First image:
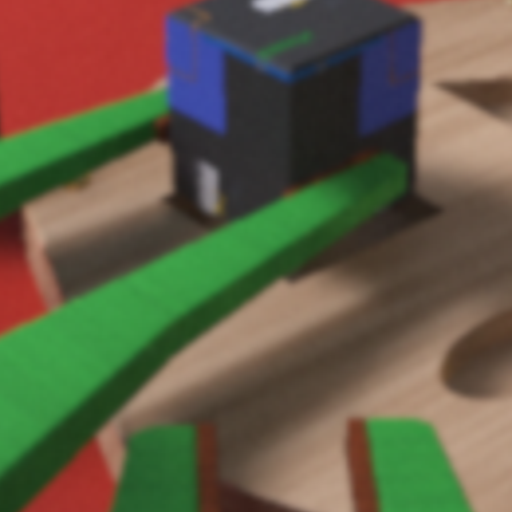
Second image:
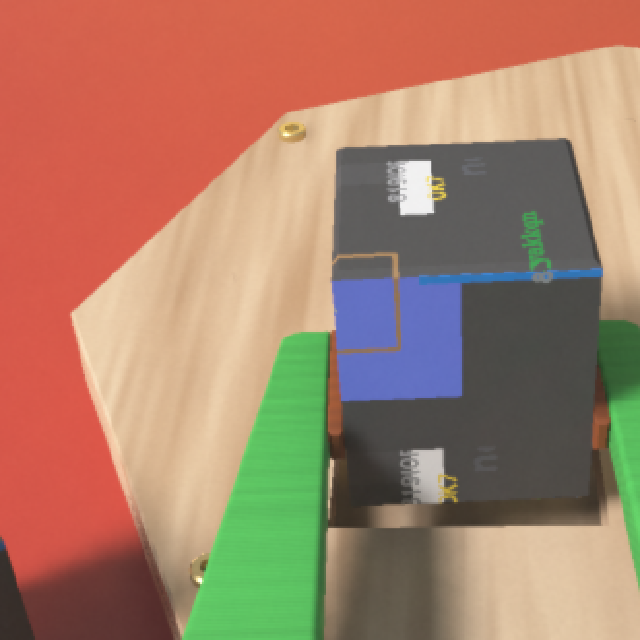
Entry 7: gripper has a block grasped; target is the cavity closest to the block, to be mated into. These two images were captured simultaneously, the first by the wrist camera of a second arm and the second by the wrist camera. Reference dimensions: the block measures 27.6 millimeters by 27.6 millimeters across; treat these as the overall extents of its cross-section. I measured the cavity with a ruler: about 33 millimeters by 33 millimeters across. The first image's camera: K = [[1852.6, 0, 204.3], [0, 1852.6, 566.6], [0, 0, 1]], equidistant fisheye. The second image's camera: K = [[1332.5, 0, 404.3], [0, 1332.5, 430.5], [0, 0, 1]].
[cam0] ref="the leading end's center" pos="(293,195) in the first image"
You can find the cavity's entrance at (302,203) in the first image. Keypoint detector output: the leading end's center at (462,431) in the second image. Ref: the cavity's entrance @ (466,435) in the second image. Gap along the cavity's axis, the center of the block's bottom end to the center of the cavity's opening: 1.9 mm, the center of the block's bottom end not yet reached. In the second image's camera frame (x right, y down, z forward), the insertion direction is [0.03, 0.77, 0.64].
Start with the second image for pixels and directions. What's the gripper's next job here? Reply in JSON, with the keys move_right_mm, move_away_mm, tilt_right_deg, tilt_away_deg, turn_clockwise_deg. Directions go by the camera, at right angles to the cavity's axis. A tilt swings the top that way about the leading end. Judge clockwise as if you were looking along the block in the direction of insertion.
{"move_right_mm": 0.4, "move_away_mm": 1.4, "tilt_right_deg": 0, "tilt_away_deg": 0, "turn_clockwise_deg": 3}
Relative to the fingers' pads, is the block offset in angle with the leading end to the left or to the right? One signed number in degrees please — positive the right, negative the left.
0
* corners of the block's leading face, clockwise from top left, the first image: (179,193), (296,138), (408,197), (290,258)
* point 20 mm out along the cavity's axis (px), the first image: (302,94)
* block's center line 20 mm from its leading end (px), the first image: (293,85)
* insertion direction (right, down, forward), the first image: [0.02, 0.73, 0.69]
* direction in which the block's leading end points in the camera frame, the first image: [0.03, 0.73, 0.68]
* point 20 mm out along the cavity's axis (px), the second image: (465,304)
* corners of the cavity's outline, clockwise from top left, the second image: (343,359), (586,355), (609,525), (327,527)
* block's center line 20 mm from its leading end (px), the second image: (460,297)
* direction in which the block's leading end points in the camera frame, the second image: [0.04, 0.77, 0.64]
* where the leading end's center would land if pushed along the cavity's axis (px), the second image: (462,442)
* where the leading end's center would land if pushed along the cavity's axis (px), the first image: (293,205)
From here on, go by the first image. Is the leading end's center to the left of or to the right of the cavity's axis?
left
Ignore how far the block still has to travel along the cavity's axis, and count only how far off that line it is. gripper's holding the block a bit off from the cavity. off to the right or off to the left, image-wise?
to the left
